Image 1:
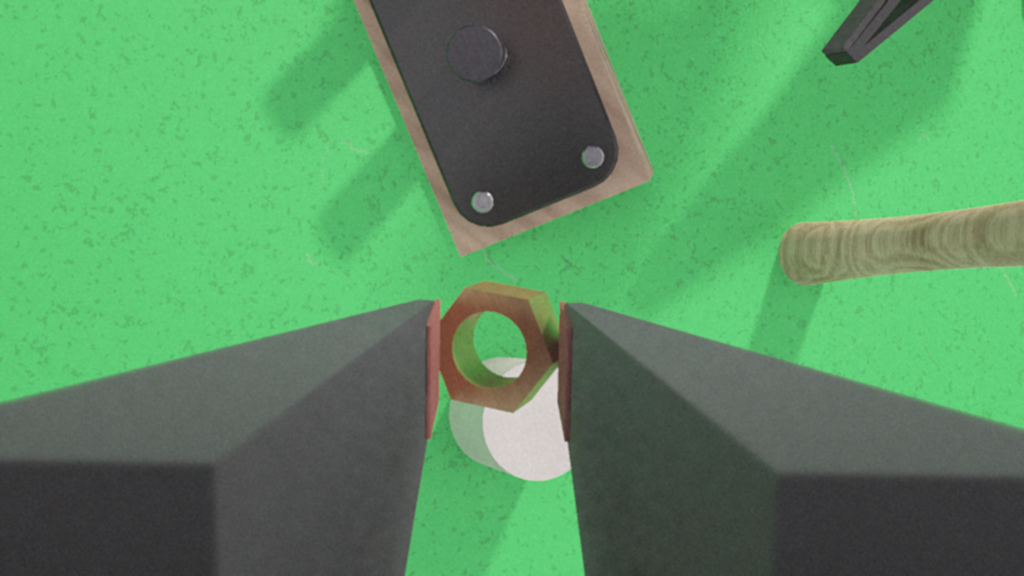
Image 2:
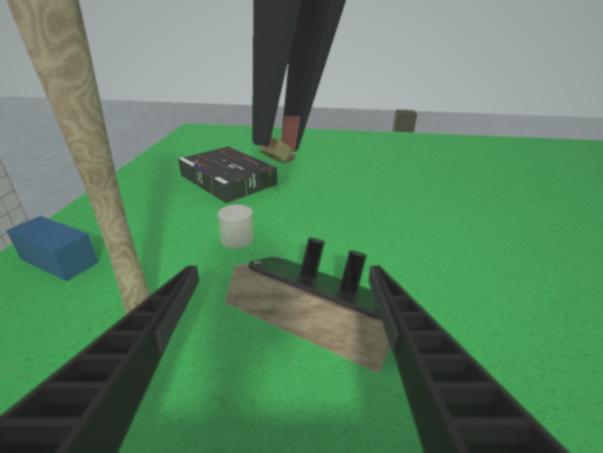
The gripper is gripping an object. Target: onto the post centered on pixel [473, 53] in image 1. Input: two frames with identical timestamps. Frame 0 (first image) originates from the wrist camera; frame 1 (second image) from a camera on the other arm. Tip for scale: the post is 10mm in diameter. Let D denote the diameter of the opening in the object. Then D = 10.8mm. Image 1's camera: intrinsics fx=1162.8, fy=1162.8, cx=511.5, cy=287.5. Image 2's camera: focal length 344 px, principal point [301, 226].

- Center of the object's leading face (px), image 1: [508, 340]
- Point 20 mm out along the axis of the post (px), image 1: [462, 46]
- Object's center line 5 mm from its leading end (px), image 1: [497, 346]
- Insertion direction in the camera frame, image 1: [0.06, -0.15, 0.99]
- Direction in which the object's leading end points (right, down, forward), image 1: [0.32, -0.12, 0.94]
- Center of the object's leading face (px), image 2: [272, 156]
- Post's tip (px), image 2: [316, 239]
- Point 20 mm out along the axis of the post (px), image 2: [325, 202]
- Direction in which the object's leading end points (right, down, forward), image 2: [-0.42, 0.91, -0.03]
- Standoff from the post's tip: 37 mm
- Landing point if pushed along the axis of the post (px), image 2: [259, 218]
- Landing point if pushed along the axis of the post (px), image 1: [521, 300]

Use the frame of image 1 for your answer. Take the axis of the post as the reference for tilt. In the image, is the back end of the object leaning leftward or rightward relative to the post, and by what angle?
Leftward, 15°

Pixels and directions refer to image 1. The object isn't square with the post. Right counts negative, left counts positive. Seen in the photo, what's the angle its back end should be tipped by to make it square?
-15°

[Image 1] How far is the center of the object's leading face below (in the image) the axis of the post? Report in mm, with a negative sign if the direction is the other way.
+43

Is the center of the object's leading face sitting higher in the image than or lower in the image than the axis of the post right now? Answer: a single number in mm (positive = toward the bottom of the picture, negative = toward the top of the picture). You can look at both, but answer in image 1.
+43

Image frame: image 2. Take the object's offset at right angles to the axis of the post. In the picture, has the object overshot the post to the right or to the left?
It has overshot to the left.

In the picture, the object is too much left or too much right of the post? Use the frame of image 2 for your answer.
Too much left
